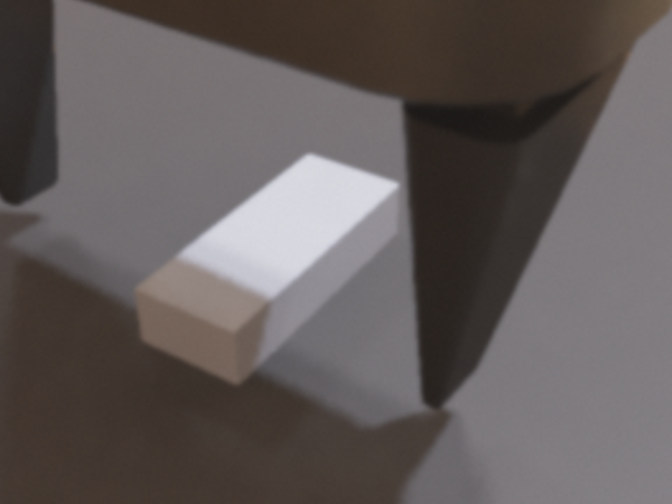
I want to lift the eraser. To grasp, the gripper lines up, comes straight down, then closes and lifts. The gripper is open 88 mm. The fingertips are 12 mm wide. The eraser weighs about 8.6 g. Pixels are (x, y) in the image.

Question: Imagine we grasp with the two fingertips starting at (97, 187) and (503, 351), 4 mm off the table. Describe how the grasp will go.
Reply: It's held firmly, and lifts cleanly.
